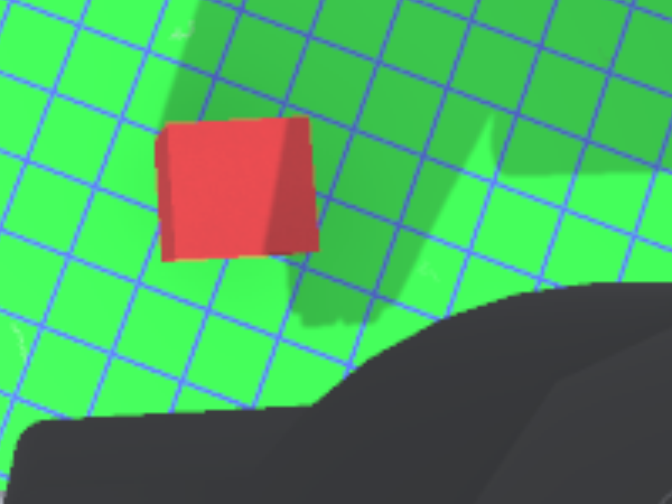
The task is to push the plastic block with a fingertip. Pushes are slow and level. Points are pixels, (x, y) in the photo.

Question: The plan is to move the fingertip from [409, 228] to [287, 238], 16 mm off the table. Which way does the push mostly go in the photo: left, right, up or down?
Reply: left

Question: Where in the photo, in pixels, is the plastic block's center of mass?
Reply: [231, 192]

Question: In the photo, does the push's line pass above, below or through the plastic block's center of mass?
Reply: Below it

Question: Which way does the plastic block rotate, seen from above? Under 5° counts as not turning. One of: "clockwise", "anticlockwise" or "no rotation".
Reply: clockwise
